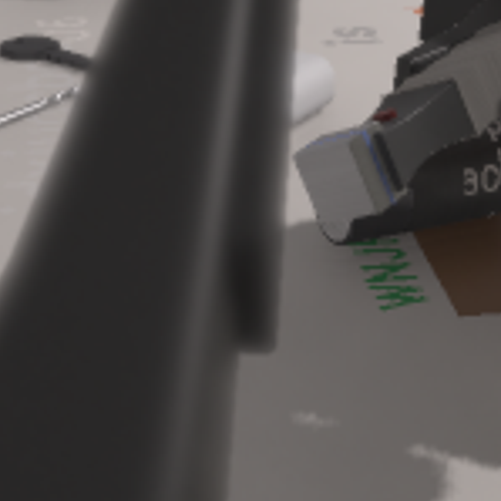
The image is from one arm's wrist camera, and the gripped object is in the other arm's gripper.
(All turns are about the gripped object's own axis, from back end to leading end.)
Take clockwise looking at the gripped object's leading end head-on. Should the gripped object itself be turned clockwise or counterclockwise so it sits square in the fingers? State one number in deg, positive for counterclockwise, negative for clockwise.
-28
